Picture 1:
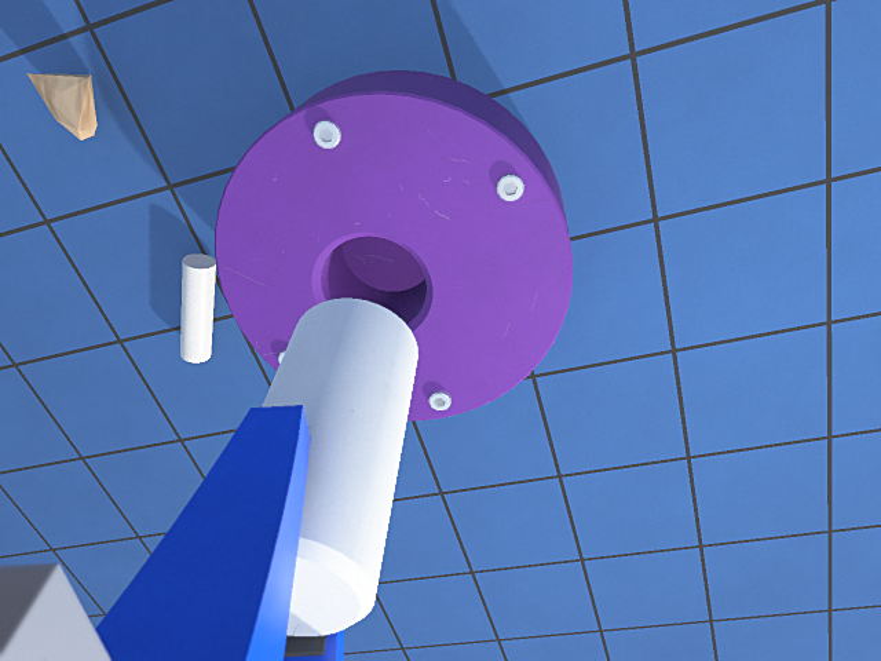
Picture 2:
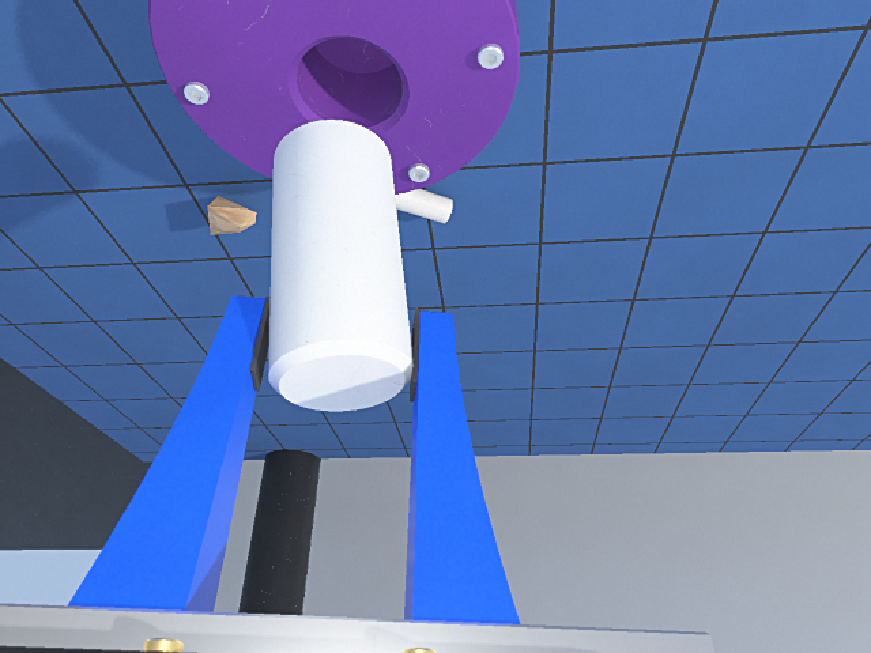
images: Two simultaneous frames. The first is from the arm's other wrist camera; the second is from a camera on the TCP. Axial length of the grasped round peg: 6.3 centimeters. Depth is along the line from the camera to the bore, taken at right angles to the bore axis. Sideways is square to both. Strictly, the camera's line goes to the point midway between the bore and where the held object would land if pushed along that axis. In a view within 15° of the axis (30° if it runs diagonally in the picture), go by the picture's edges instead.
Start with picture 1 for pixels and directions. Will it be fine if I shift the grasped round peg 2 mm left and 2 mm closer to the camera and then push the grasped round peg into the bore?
No. That move goes the wrong way. Swing the grasped round peg's rear end 3.5° left and 7.1° closer to the camera, pivoting on its tip. Shift the grasped round peg 2 mm left and 2 mm farther from the camera. Then guide it straight in.

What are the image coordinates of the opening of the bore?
(372,289)

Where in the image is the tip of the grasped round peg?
(357,343)

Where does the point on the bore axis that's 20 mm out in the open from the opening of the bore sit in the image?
(356,326)

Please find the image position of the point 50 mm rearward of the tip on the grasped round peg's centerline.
(302,528)

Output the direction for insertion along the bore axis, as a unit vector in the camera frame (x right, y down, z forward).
[0.10, -0.51, 0.86]

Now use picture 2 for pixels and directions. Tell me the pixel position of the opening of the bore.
(349,90)

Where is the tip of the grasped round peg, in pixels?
(333,160)

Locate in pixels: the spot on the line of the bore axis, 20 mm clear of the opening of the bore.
(341,140)

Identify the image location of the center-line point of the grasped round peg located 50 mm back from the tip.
(340,331)

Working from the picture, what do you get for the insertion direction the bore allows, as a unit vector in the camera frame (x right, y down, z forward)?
[0.02, -0.85, 0.53]

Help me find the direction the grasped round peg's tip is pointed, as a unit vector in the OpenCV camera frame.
[-0.11, -0.85, 0.52]

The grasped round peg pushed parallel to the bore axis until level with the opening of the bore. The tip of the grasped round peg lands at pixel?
(344,82)

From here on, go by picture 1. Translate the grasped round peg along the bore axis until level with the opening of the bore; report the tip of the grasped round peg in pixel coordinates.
(380,285)
